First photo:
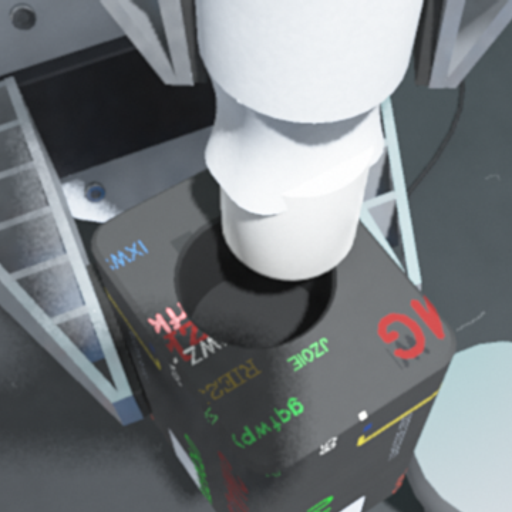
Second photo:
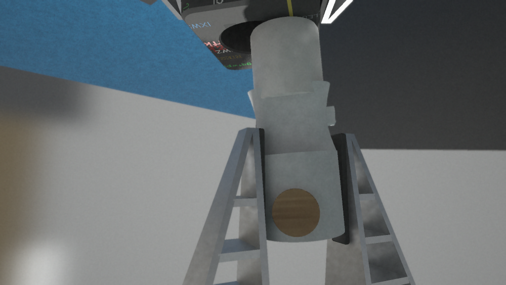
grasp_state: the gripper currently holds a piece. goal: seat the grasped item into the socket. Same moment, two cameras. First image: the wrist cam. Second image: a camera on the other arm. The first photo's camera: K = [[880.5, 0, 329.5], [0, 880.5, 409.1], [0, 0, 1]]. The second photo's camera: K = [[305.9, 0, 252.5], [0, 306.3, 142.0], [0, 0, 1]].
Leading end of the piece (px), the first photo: (289, 225)
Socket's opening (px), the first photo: (256, 276)
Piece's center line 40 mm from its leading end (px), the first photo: (306, 19)
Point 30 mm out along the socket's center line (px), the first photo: (250, 144)
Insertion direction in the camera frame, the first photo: [-0.06, 0.39, 0.92]
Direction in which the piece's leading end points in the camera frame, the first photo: [-0.09, 0.39, 0.91]
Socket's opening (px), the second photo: (257, 39)
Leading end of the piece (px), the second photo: (283, 32)
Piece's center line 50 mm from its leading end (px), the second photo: (297, 198)
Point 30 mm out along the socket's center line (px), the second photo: (260, 131)
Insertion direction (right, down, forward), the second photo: [-0.04, -0.99, 0.10]
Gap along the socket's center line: 0.9 mm
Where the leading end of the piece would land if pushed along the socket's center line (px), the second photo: (283, 29)
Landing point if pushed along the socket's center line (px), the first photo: (289, 228)

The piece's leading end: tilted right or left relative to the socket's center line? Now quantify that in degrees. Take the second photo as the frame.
Left, 2°

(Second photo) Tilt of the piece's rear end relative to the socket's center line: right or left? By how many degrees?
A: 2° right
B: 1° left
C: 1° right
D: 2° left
A

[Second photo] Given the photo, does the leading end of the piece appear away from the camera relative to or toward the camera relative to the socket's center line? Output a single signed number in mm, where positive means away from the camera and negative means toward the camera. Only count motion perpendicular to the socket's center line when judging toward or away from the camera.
-5.5

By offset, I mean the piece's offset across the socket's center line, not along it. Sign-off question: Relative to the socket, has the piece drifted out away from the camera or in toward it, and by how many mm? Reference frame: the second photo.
In toward the camera, 5.5 mm

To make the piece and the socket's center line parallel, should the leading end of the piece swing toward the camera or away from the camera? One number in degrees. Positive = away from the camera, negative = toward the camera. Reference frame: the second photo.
1

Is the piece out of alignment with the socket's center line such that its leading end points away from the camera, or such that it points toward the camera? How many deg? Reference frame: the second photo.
Toward, 1°
